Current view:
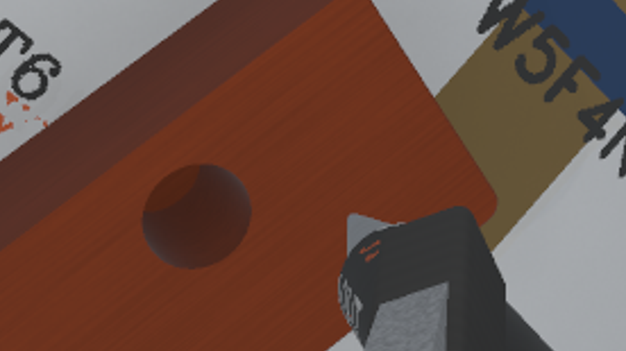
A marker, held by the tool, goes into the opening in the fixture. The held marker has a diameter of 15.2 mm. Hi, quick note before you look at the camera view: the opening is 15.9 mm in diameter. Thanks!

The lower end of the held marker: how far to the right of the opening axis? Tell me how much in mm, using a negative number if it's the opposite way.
16.4
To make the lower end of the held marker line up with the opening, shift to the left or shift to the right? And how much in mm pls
left, 16.4 mm
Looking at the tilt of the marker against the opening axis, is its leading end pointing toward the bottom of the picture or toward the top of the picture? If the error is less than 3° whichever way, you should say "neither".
down
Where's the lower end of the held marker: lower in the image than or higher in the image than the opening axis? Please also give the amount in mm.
higher, 3.3 mm
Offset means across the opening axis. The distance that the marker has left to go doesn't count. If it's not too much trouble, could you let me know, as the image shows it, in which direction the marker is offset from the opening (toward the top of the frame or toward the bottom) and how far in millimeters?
Toward the top of the frame, 3.3 mm
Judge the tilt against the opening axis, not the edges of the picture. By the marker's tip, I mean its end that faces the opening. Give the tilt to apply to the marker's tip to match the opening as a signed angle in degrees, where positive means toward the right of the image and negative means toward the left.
-12°
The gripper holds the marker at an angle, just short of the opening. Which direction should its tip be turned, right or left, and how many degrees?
Left, 12 degrees
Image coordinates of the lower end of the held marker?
x=353, y=218
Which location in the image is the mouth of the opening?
x=197, y=216
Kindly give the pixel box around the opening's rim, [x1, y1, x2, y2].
[142, 163, 251, 268]
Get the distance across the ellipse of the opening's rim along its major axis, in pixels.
113 px
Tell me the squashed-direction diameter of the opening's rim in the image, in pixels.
100 px
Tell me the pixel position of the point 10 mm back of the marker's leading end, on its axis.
x=365, y=235
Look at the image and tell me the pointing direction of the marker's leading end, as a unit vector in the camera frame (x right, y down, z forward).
[-0.27, -0.21, 0.94]
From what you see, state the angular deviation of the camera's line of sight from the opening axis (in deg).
26°
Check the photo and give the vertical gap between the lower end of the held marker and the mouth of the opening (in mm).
18.7 mm
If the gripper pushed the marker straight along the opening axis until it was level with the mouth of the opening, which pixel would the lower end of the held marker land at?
x=305, y=176
